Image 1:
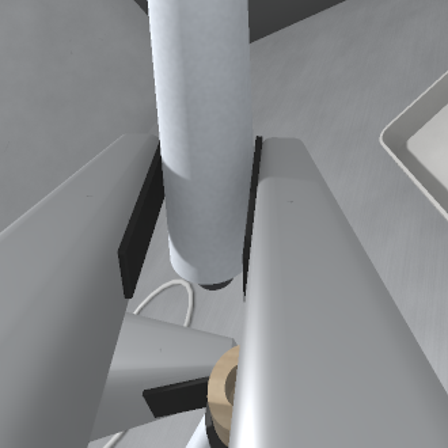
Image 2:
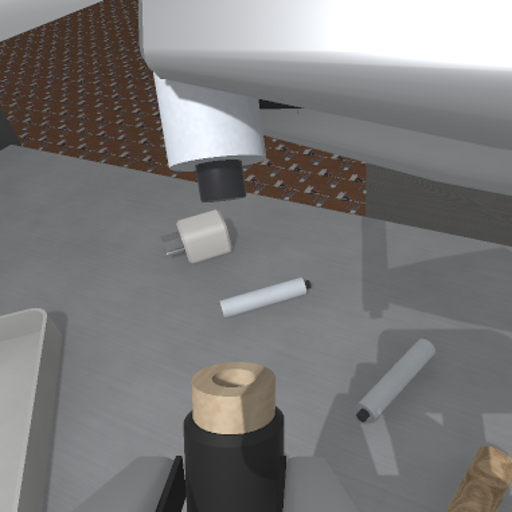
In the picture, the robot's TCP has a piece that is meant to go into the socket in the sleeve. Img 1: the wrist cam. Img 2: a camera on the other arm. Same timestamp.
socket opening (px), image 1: (243, 384)
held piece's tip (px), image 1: (215, 273)
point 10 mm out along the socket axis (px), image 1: (236, 348)
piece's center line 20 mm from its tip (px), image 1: (208, 159)
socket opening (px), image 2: (234, 377)
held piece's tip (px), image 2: (224, 199)
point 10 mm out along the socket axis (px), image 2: (233, 316)
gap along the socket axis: 27 mm
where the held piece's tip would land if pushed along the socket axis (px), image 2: (227, 380)
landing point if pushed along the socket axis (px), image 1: (238, 378)
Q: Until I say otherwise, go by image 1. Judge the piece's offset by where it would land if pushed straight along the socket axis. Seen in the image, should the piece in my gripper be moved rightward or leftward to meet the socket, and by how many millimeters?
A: Rightward, 1 mm
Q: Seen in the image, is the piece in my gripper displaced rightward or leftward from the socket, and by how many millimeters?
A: Leftward, 1 mm
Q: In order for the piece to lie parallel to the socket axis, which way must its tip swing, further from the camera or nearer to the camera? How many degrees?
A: 7° further
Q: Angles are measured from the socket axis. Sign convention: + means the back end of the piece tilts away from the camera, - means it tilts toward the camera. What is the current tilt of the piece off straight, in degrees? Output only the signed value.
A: +7
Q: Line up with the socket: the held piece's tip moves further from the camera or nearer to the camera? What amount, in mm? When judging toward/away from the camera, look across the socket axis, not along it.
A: 1 mm nearer
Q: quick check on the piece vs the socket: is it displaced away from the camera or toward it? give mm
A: away from the camera, 1 mm
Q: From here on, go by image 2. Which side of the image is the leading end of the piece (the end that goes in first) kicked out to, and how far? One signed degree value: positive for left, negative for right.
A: -8°
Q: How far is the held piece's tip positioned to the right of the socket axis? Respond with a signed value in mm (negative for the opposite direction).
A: -1
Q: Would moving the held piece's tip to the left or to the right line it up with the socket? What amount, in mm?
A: 1 mm right
